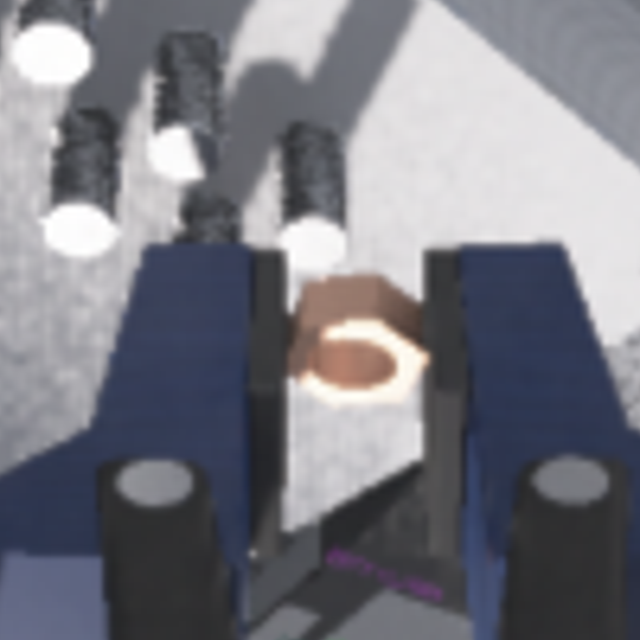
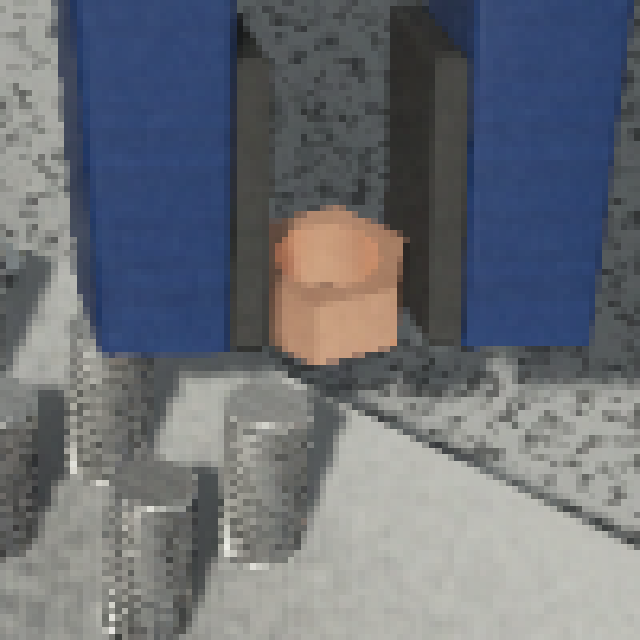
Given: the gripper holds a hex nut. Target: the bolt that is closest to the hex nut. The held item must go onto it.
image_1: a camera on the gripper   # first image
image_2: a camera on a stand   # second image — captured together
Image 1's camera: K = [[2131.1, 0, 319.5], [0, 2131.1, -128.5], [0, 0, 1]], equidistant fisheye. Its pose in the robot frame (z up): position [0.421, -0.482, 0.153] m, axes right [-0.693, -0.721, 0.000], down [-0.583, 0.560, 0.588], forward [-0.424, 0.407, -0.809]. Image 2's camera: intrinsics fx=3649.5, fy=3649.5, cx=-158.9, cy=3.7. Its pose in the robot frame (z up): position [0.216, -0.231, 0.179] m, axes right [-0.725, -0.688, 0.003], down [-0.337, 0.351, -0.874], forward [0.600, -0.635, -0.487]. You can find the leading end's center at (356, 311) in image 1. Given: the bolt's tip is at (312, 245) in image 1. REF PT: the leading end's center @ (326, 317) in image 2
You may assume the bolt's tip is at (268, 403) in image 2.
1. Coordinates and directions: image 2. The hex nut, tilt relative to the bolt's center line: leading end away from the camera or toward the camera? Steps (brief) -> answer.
If it were straight, the hex nut would be seen about 56° from end-on
It's seen about 52° from end-on
Its tail end leans 56 - 52 = 4° toward the camera, so its leading end points away from the camera
So: away
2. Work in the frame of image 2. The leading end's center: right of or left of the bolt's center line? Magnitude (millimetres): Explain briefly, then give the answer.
Leading end at (326, 317), bolt at (268, 403)
Gap along the axis ≈ 6.9 mm
Pushed straight on, it lands at (319, 402)
Its miss has a component of 50.5 px right
Scale that way ≈ 14.99 px/mm
Offset = 50.5 / 14.99 = 3.4 mm
So: right, 3.4 mm
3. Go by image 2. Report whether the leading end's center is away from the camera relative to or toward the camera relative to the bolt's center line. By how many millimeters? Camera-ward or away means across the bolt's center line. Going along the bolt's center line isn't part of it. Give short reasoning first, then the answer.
Image 2: leading end at (326, 317), bolt at (268, 403)
Image 1: leading end at (356, 311), bolt at (312, 245)
Let g be the gap along the axis, d the offset away from image 2's camera, and s the offset to the right in image 2
s ≈ 3.4 mm
In image 2 it looks 6.0 mm out along the axis: 0.82 g + 0.57 d = 6.0
In image 1 it looks 5.1 mm out along the axis: 0.72 g - 0.68 d + 0.13 s = 5.1
Solving: g = 7.0 mm, d = 0.5 mm
So: away, 0.5 mm
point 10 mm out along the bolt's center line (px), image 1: (311, 340)
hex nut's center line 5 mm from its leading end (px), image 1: (352, 363)
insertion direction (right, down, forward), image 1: [0.00, -0.59, 0.81]
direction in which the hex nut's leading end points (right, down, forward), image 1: [0.07, -0.64, 0.77]
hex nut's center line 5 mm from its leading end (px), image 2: (327, 256)
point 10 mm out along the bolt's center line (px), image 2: (278, 278)
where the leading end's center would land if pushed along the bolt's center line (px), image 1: (355, 246)
